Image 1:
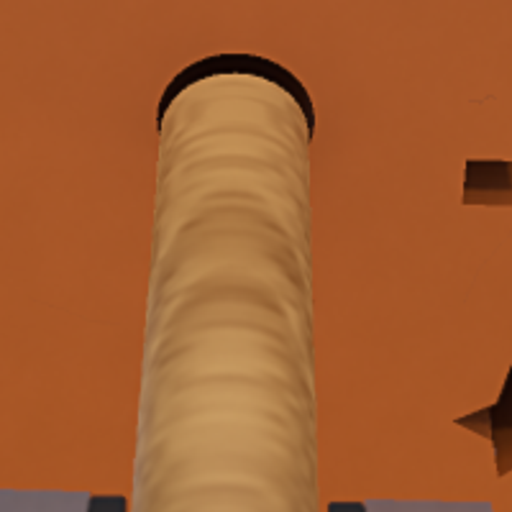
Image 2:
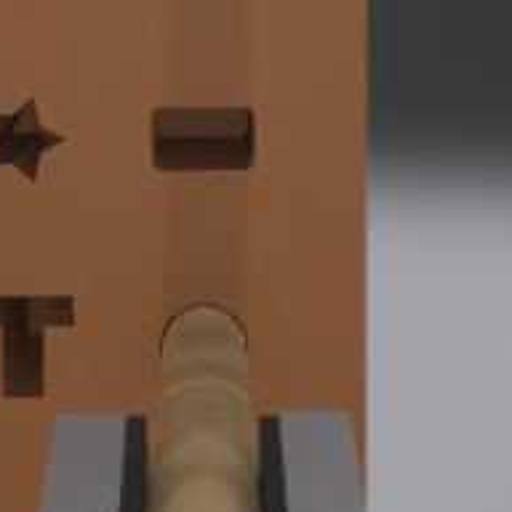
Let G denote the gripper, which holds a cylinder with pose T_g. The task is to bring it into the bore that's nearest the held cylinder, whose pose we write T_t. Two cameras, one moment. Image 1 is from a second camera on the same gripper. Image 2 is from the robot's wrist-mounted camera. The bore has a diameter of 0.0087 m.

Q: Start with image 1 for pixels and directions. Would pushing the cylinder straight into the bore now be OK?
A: Yes. It's lined up and straight, so guide it straight in.

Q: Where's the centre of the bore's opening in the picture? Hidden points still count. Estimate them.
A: (235, 120)

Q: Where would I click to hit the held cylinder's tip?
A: (234, 136)

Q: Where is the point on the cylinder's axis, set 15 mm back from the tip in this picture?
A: (230, 306)

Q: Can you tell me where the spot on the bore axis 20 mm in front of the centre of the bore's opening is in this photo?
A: (228, 350)

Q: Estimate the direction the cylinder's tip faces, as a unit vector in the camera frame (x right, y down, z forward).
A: [0.00, -0.50, 0.87]

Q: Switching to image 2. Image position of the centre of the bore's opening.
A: (203, 346)

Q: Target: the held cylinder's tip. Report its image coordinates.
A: (204, 347)

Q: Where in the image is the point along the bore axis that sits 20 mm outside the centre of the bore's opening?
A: (204, 416)

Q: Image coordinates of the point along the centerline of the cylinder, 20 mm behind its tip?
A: (204, 416)

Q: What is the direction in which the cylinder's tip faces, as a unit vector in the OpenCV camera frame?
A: [0.02, -0.05, 1.00]

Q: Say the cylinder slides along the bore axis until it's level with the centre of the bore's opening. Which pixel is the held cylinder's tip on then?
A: (204, 343)

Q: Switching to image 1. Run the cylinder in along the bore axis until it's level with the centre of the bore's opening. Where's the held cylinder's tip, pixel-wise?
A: (234, 125)
